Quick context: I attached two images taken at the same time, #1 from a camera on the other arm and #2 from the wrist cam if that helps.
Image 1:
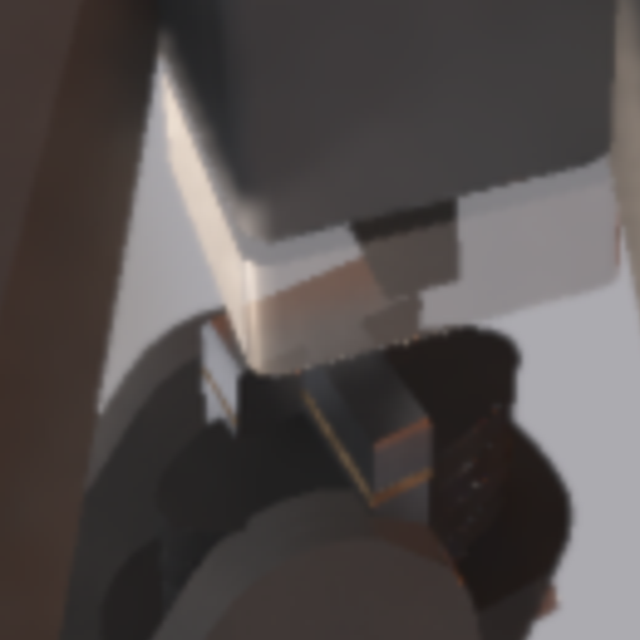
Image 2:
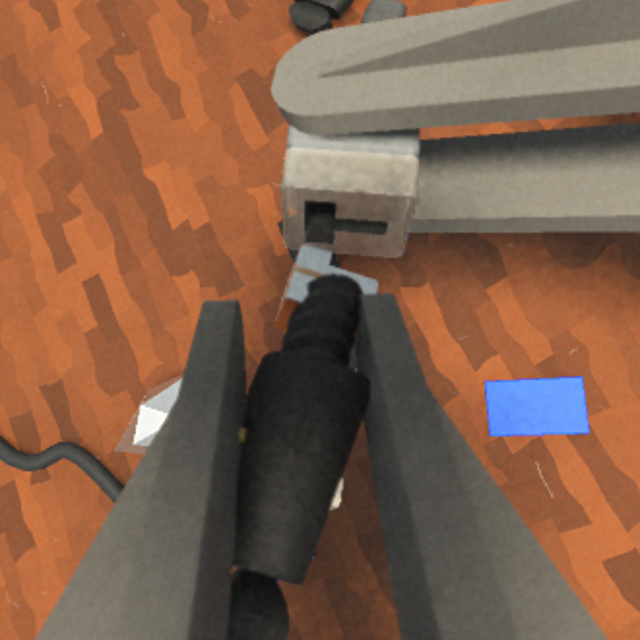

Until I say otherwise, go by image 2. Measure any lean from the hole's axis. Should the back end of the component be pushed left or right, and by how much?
Right, 8.9°
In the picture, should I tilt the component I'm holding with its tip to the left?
Yes
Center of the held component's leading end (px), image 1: (347, 353)
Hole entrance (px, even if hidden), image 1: (382, 217)
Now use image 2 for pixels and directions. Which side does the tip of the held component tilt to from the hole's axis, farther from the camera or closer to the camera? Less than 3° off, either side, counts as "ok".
ok
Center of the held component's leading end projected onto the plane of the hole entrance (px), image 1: (339, 216)
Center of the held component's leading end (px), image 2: (335, 272)
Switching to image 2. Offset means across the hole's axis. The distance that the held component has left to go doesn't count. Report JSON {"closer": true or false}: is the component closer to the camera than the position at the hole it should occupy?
{"closer": true}
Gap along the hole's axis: 9.9 mm
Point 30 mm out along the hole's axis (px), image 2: (331, 404)
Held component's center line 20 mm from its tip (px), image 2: (303, 394)
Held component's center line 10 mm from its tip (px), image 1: (345, 462)
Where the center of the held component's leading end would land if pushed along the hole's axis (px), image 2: (340, 217)
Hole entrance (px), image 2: (345, 225)
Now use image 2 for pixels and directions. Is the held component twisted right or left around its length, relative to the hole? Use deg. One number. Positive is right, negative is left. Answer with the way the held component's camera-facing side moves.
+11.0
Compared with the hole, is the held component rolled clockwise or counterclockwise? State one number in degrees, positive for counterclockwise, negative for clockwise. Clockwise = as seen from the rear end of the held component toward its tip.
-11.0
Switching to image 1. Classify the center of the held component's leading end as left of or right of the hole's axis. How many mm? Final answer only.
2.5 mm left
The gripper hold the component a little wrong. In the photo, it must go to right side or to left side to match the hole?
Right side
